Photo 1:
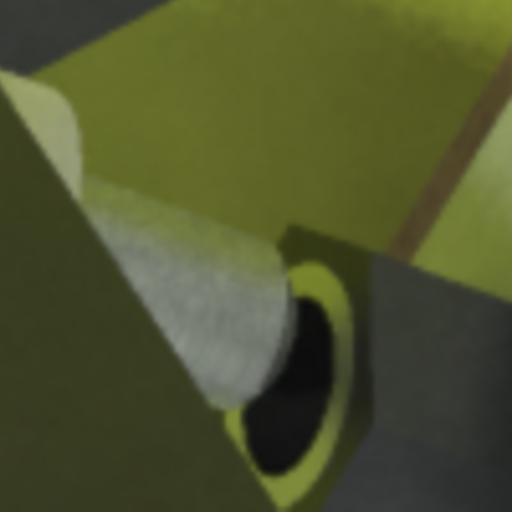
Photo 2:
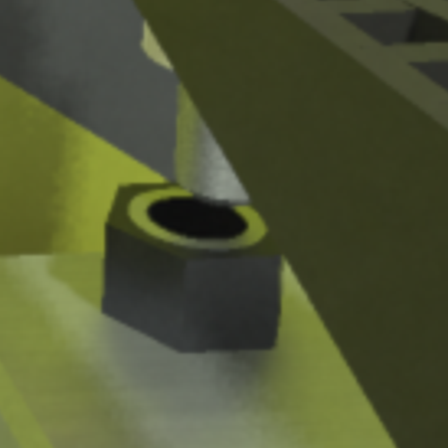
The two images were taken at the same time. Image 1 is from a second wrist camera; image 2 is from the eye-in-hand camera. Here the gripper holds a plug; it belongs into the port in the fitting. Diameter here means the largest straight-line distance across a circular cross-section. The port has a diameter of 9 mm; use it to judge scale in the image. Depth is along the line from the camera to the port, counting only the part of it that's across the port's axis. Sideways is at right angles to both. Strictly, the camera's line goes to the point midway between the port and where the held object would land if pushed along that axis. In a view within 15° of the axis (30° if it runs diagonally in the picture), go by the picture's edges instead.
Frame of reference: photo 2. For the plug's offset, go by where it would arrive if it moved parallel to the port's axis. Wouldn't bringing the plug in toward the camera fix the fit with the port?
Yes

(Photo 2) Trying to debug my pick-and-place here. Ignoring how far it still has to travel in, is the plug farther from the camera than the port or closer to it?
Farther

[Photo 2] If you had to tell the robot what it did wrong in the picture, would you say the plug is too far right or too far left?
I'd say it's too far right.

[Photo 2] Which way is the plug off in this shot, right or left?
It's off to the right.

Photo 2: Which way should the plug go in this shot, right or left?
It should go left.
